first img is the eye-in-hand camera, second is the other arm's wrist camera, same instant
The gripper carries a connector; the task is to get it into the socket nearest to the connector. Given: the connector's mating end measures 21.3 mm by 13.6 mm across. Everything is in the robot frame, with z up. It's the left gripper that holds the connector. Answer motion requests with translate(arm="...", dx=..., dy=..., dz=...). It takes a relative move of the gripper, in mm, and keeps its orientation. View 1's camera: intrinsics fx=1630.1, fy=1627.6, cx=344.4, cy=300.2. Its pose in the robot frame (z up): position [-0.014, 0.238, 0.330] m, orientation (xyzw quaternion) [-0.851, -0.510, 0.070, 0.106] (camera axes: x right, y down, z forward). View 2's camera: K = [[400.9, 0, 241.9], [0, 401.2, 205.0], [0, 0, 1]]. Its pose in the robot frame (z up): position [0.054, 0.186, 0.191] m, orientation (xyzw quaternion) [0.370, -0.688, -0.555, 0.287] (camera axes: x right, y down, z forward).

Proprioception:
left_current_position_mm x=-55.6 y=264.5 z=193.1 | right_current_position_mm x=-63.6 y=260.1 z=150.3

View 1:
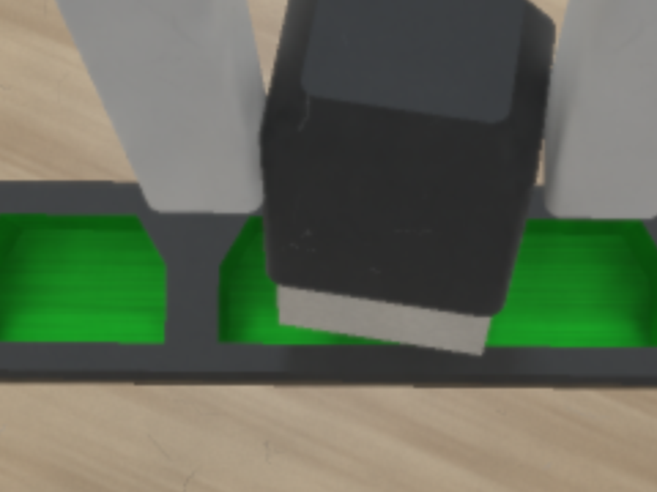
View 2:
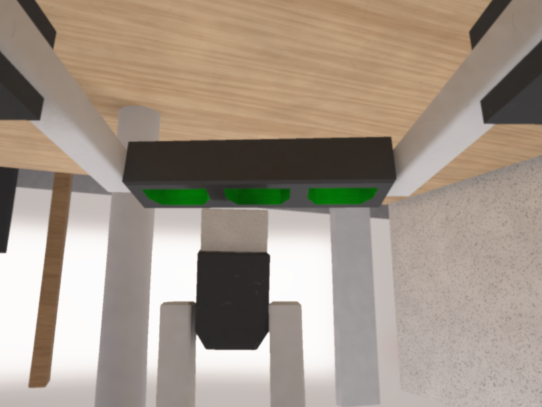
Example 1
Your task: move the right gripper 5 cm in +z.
translate(arm="right", dx=0.0, dy=0.0, dz=50.0)
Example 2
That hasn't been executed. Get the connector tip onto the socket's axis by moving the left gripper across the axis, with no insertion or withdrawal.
translate(arm="left", dx=-4.3, dy=-6.4, dz=0.1)
